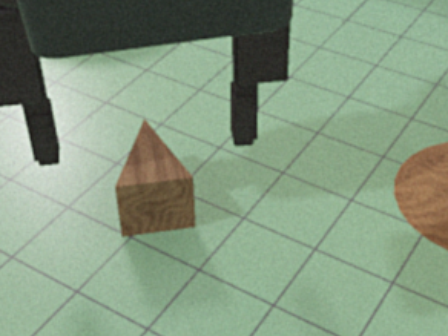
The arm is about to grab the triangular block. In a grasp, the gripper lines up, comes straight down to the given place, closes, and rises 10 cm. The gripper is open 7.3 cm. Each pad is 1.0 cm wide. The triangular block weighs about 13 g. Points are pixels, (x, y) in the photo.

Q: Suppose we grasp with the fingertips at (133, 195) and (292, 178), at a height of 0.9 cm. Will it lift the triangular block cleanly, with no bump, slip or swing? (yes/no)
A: no
